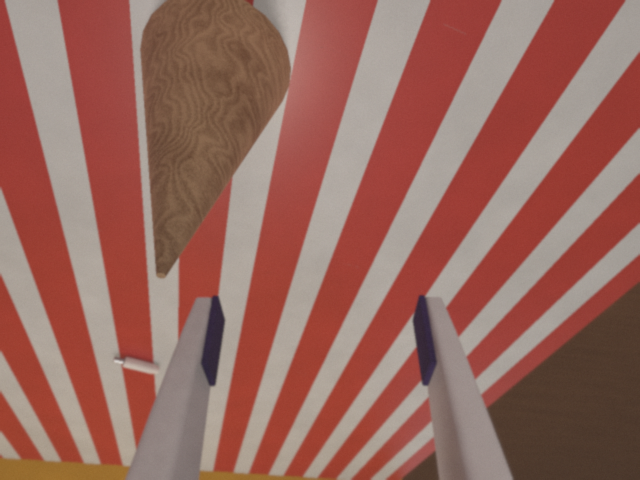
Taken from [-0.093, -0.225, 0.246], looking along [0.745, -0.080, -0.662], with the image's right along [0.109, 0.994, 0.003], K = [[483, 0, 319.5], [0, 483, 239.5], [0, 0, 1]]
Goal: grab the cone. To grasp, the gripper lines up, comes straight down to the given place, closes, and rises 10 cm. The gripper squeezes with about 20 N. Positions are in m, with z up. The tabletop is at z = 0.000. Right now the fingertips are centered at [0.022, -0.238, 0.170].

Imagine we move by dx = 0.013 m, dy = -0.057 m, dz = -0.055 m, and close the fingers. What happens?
It's held firmly, and lifts cleanly.
